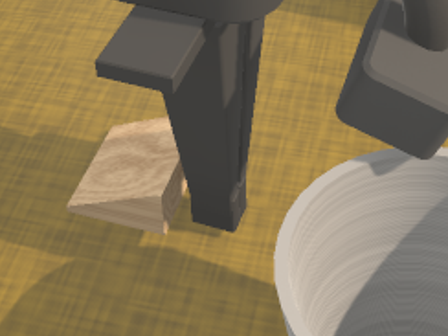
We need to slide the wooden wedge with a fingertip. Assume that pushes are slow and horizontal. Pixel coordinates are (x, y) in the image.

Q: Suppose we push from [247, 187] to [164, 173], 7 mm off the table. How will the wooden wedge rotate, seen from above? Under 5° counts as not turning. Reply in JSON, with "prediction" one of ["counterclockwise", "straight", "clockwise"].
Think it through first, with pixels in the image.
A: In the image, it goes mostly left.
The center of mass is at [147, 169].
The push's line passes through the center of mass.
Pushing left, through the center of mass, slides it with almost no turn.
Answer: {"prediction": "straight"}
